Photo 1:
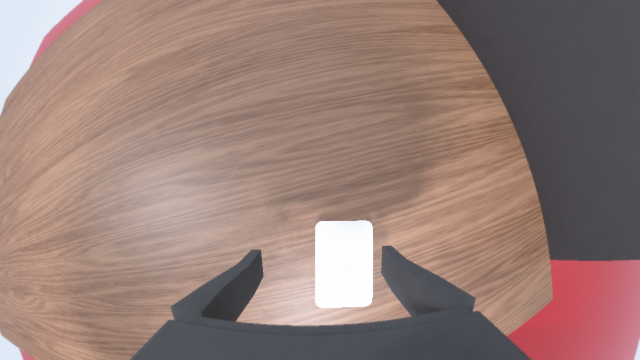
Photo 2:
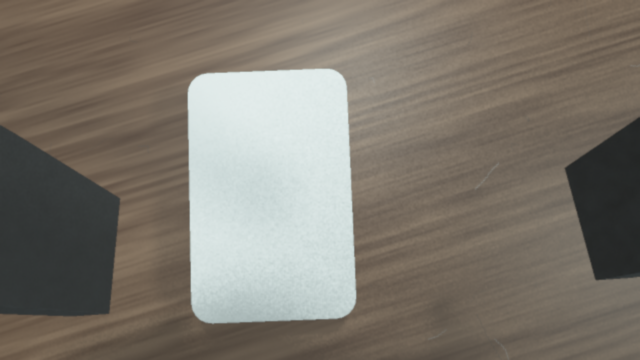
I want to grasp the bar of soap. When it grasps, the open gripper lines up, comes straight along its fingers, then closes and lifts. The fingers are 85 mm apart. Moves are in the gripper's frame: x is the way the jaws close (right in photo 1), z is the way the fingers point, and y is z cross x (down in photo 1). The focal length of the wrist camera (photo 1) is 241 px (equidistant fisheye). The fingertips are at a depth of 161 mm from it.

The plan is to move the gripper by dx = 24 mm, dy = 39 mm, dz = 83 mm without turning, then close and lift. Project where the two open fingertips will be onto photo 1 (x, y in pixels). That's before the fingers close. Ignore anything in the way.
[304, 267] and [382, 263]

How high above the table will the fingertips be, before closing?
13 mm

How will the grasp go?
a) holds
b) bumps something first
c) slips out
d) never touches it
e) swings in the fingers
a

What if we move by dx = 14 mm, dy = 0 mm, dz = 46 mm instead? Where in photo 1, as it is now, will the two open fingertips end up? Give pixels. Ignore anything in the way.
[289, 244] and [384, 240]

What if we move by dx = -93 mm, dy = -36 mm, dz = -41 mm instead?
[117, 222] and [226, 228]

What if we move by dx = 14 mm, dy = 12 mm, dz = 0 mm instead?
[283, 278] and [399, 272]

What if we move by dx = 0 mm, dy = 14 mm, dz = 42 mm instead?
[274, 259] and [369, 257]
